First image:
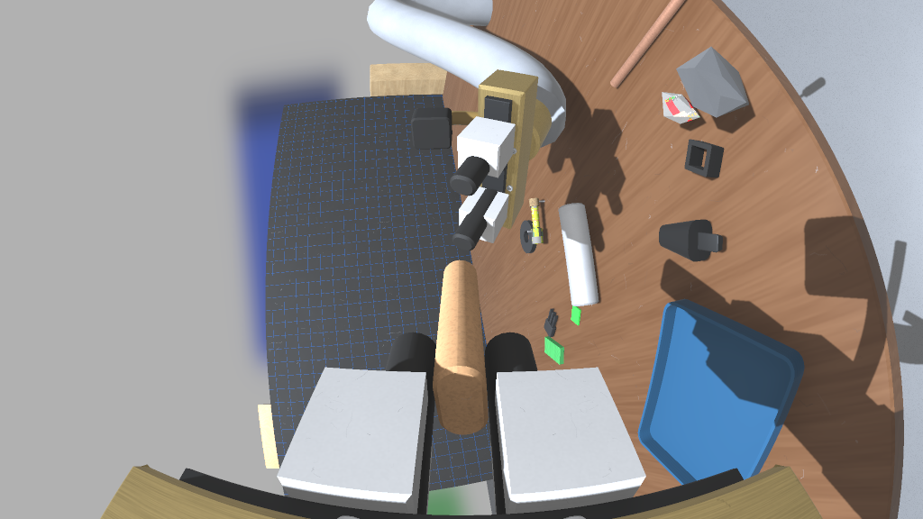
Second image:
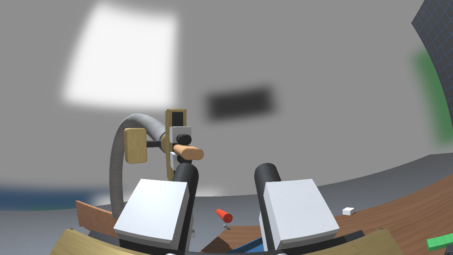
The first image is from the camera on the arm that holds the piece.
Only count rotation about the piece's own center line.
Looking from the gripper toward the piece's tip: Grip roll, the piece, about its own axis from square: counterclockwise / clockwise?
Counterclockwise
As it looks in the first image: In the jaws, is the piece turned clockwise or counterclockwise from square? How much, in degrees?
Counterclockwise, 5°
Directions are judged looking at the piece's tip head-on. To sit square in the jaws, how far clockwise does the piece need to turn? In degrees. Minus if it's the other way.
-5
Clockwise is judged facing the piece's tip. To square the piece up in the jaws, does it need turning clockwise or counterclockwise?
Counterclockwise
